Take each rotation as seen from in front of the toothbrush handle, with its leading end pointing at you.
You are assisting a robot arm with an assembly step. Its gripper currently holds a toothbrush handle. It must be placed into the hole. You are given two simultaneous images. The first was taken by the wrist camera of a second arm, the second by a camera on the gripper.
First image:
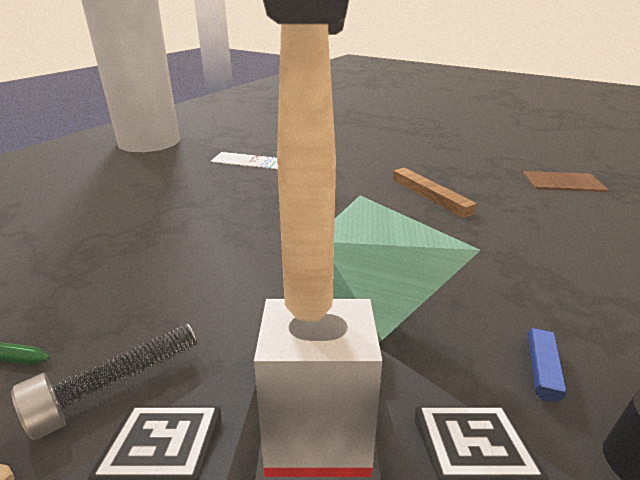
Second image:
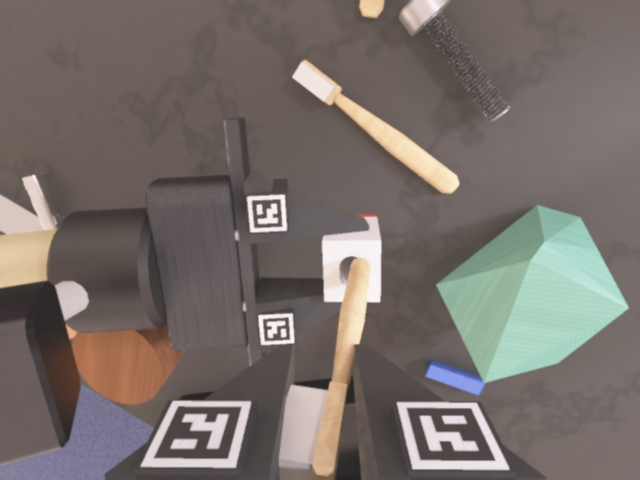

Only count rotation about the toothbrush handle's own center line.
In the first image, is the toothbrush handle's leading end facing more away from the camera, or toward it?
away
